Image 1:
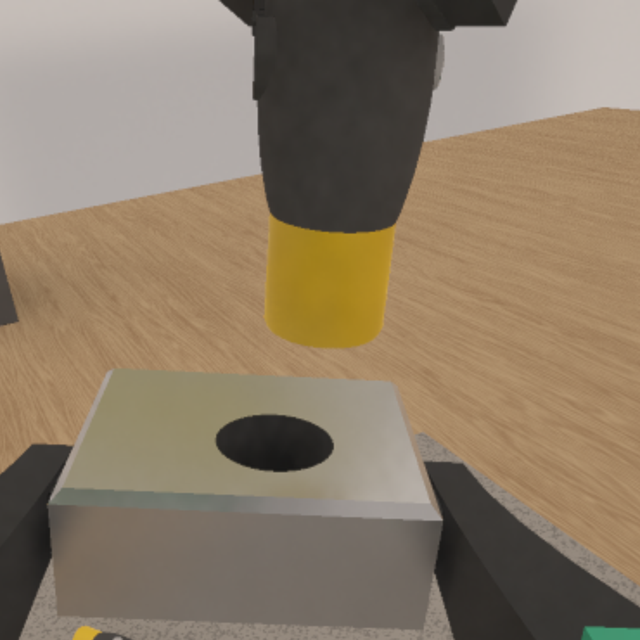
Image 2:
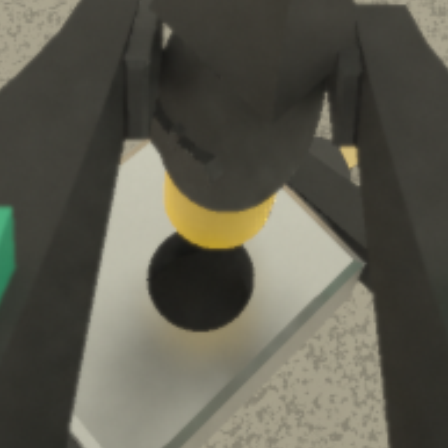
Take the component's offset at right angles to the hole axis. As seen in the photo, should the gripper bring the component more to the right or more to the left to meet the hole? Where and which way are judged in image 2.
It should bring it more to the left.
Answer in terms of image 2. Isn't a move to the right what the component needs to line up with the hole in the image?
No
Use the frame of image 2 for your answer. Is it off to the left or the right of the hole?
right
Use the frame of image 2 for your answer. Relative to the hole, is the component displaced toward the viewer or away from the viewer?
Away from the viewer
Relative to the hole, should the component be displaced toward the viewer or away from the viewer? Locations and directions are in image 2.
Toward the viewer
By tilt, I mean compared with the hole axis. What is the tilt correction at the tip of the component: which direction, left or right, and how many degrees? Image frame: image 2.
Right, 2°
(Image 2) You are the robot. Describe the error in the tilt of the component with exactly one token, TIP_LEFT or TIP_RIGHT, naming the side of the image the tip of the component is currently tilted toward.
TIP_LEFT
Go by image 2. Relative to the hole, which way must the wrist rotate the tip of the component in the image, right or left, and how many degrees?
Right, 2 degrees
